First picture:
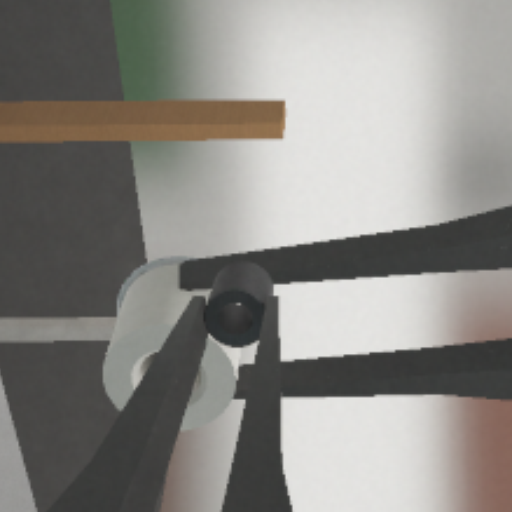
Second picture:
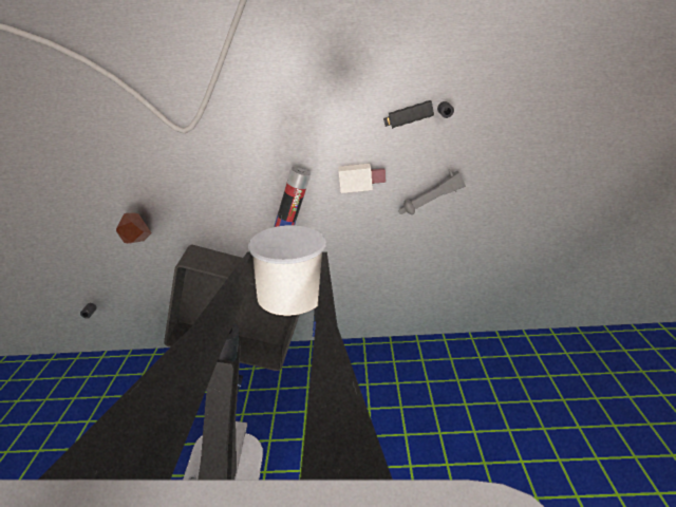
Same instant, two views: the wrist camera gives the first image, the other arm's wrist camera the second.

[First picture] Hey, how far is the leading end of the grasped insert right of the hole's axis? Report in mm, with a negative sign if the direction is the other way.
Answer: 13
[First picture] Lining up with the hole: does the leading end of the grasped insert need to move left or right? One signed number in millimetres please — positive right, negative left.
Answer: -13
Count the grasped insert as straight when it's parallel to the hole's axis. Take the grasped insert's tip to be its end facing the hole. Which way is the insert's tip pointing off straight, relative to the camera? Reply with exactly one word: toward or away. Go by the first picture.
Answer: away
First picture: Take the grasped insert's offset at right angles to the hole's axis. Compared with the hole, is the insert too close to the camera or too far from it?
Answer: Too close
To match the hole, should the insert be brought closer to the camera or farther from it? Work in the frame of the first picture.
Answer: Farther
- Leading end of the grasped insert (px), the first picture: (243, 289)
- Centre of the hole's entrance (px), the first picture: (169, 379)
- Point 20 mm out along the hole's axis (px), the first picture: (157, 438)
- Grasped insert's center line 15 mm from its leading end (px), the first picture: (235, 318)
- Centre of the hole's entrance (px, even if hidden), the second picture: (290, 295)
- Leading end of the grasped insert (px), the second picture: (224, 329)
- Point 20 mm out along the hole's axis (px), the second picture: (292, 329)
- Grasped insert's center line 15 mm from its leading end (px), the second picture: (222, 355)
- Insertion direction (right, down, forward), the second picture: [0.00, -0.88, -0.48]
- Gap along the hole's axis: 5 mm
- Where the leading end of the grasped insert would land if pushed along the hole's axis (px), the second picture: (222, 320)
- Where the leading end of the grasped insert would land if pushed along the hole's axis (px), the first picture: (245, 277)
